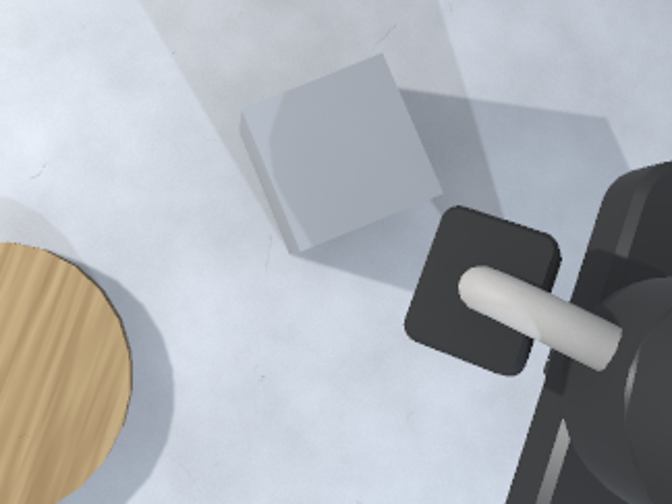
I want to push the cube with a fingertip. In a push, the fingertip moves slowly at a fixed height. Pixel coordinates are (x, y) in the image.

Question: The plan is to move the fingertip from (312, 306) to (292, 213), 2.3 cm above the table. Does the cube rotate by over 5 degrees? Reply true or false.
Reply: true
